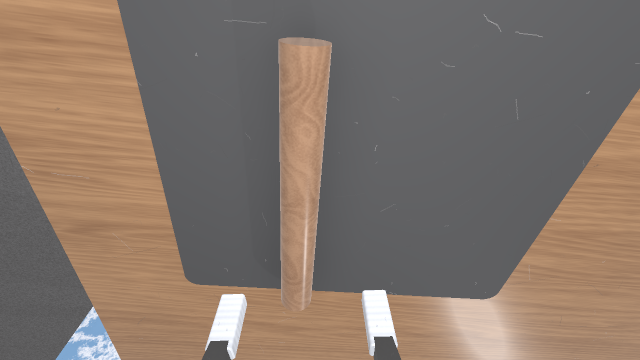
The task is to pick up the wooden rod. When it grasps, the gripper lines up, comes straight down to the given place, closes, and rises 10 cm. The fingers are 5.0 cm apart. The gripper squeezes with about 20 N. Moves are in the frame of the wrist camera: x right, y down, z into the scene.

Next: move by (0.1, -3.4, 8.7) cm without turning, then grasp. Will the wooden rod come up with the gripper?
Yes.

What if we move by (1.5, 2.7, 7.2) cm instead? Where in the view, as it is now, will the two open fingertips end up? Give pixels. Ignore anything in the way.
(295, 295) and (369, 293)

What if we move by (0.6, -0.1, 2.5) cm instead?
(270, 277) and (366, 275)
